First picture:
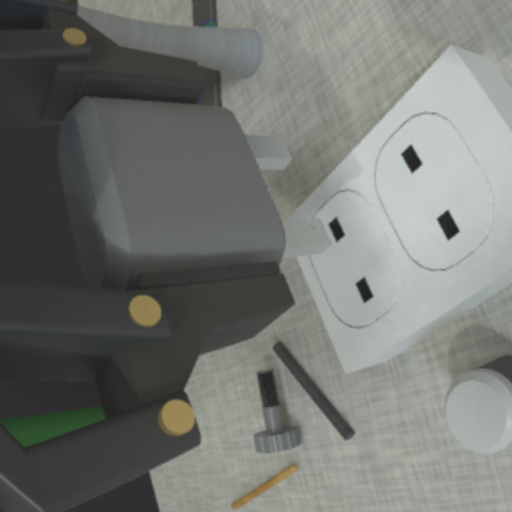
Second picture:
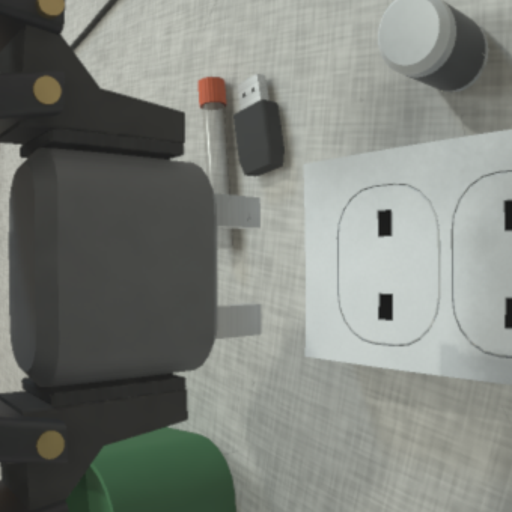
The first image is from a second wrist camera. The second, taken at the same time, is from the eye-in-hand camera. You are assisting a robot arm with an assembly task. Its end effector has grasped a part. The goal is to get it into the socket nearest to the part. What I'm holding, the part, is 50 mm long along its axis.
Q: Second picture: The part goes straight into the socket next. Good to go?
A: Yes. It's lined up and straight, so guide it straight in.

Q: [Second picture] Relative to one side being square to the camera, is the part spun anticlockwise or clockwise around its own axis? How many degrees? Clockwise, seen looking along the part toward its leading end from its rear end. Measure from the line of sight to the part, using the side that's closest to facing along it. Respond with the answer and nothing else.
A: 0.1° anticlockwise

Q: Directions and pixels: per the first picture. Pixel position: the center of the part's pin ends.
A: (303, 193)

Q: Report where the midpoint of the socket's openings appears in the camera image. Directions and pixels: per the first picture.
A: (429, 191)

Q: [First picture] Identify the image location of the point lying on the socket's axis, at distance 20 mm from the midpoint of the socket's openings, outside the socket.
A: (382, 191)

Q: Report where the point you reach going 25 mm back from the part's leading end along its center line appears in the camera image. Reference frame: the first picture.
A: (204, 194)

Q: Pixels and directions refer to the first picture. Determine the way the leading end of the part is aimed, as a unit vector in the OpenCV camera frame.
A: [0.82, -0.01, 0.57]

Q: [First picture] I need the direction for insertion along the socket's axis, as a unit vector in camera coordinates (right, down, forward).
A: [0.82, -0.01, 0.57]

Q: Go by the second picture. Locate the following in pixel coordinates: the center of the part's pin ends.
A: (256, 266)

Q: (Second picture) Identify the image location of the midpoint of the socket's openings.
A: (385, 265)

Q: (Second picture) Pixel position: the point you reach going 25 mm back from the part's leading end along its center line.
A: (153, 266)

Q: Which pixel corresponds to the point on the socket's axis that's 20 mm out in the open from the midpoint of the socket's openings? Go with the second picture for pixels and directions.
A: (336, 265)

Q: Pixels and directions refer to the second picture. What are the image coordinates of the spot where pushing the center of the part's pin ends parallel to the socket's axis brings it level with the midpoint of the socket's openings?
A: (386, 265)

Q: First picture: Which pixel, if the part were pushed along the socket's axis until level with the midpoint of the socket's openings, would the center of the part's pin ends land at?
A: (428, 191)

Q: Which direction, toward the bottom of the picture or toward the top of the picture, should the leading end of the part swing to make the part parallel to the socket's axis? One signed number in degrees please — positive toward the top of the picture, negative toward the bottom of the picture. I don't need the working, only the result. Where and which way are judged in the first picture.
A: -0.1
